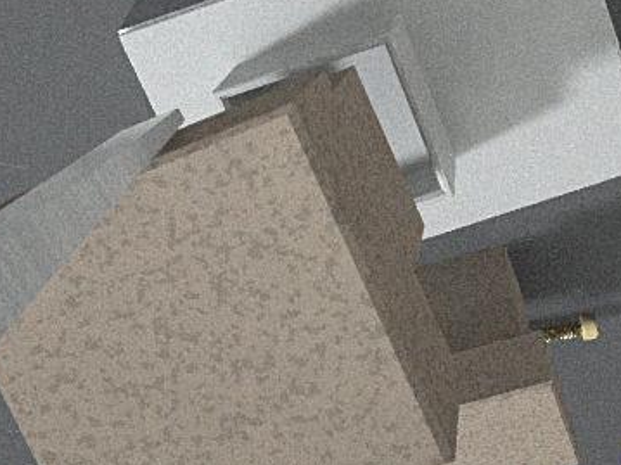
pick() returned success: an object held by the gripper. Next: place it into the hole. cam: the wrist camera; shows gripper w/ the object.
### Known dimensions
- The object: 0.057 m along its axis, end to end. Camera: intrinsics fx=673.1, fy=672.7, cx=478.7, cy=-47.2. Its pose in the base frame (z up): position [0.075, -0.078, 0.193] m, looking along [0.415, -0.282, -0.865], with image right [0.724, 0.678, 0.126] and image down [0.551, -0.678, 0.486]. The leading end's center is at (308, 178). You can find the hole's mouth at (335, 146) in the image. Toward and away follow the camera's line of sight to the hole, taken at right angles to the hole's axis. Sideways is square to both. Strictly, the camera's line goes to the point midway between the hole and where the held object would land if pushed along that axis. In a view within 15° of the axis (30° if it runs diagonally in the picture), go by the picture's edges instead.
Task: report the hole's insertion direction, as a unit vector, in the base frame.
[0.28, -0.15, -0.95]
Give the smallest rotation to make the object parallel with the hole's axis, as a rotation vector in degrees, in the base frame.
[3, 6, 0]
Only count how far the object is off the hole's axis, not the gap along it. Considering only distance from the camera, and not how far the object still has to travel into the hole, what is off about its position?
It is too far from the camera
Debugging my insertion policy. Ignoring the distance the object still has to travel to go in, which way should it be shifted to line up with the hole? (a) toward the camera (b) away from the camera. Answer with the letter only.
a
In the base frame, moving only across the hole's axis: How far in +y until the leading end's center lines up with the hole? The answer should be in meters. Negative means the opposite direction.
+0.0035
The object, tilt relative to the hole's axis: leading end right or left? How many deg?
right, 5°
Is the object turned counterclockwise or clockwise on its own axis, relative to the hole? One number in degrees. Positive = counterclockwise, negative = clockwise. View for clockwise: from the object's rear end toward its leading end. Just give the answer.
+4
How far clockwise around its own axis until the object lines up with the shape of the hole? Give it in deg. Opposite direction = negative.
+4
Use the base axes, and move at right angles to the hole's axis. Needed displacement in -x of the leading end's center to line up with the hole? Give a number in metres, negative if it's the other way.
-0.0019
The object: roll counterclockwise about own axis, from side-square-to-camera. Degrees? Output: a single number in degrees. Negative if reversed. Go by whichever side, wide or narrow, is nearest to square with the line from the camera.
-34
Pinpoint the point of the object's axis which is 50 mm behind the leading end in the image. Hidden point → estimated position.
(212, 327)
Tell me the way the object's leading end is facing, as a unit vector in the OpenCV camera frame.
[0.03, -0.10, 0.99]
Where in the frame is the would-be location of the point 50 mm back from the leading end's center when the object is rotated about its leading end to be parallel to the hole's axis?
(232, 361)
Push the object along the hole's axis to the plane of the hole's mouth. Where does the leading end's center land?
(320, 151)
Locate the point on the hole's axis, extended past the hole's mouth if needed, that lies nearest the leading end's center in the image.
(325, 172)
